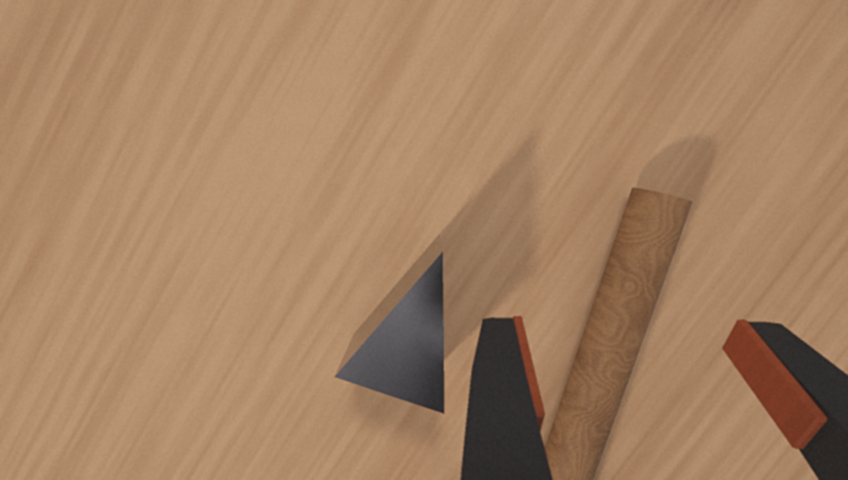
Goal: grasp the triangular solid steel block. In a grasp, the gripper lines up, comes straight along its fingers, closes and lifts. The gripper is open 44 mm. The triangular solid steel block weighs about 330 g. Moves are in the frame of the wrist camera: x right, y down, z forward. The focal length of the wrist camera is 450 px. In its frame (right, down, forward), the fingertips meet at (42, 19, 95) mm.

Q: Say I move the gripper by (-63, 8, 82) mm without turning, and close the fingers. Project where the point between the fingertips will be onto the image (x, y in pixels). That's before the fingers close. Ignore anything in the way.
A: (370, 310)

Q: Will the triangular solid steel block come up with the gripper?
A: No.

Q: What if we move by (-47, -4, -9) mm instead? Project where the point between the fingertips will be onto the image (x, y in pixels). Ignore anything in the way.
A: (398, 320)
